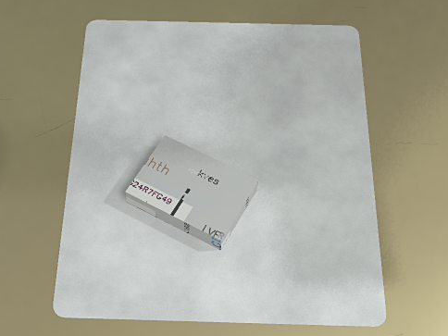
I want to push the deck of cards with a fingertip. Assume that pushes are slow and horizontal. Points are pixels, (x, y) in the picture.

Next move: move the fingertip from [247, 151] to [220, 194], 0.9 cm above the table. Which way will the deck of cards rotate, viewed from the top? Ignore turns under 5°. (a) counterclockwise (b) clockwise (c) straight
b
